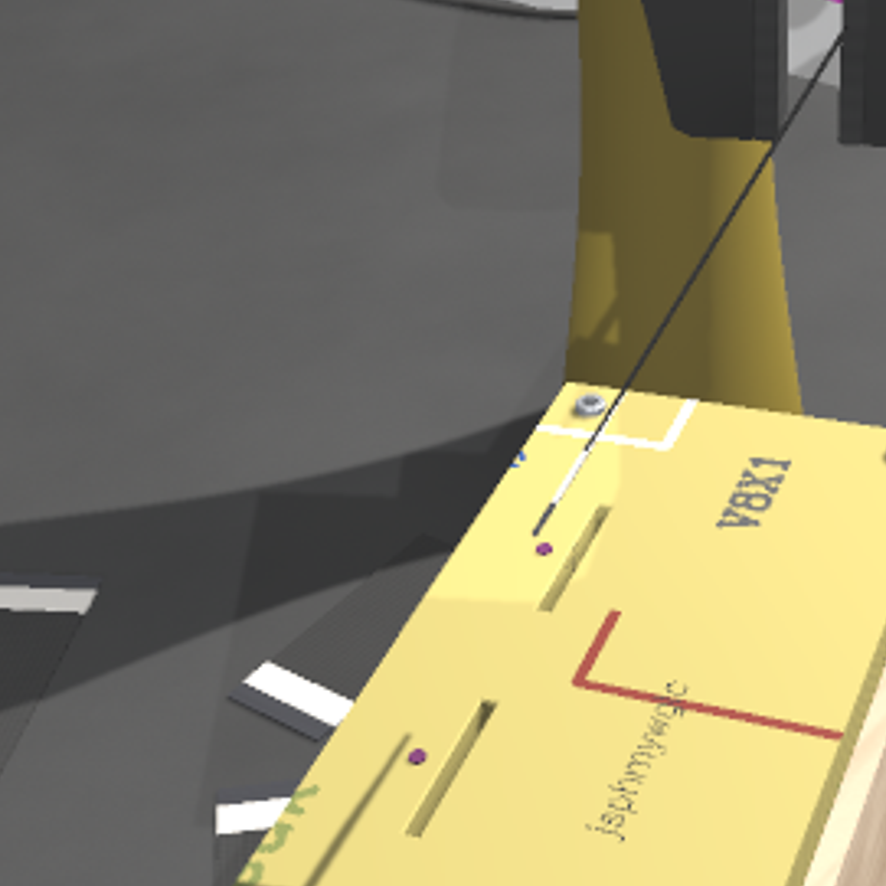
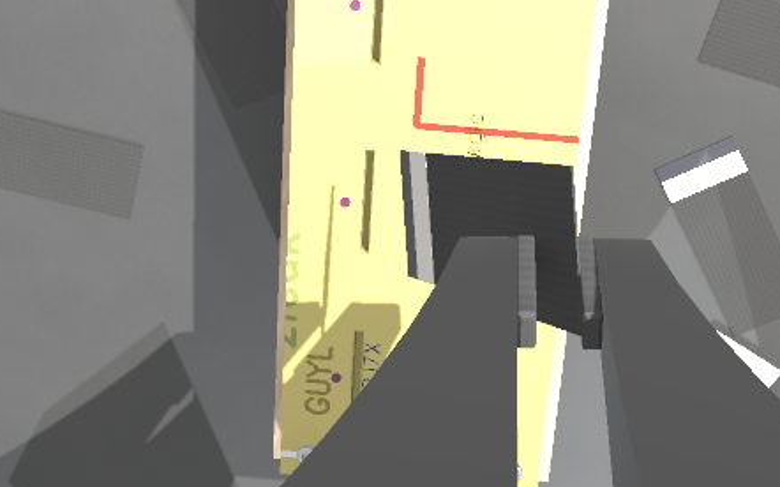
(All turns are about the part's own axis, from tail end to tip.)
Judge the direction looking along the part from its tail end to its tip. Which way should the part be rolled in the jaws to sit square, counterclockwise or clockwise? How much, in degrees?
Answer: Clockwise, 5°
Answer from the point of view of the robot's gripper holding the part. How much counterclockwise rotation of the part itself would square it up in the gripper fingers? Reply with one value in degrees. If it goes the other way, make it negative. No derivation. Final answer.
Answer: -5
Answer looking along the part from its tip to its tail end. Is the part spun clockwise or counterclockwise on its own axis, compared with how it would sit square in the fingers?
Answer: Clockwise
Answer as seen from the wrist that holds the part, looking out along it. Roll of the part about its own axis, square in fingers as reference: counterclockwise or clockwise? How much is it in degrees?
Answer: Counterclockwise, 5°
